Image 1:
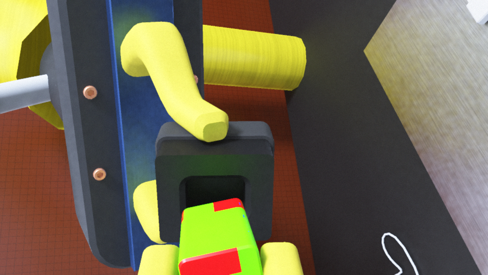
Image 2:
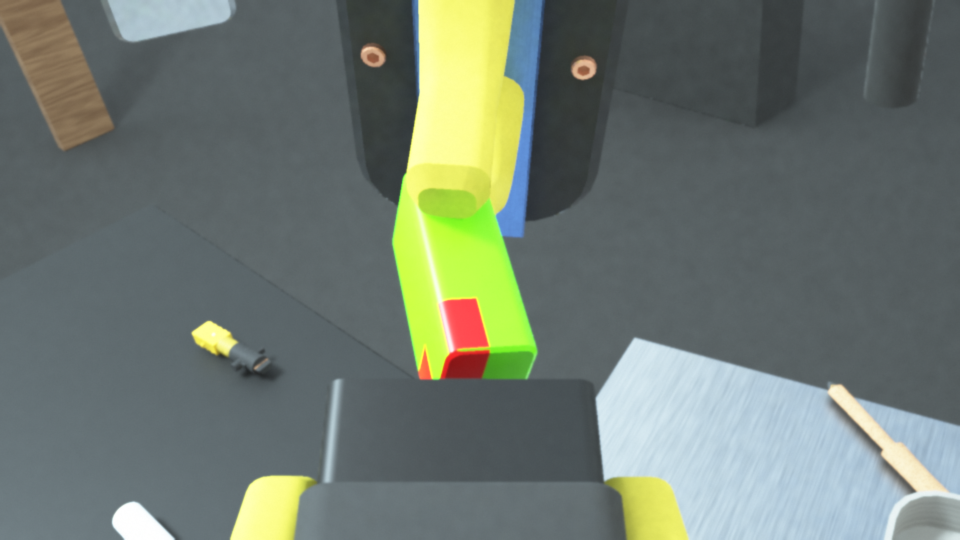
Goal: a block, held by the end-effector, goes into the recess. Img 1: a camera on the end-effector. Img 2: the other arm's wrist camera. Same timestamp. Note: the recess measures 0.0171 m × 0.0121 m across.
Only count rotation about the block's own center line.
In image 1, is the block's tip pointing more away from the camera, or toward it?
away
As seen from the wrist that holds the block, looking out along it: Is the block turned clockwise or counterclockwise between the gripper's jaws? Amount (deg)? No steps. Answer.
10.5° counterclockwise
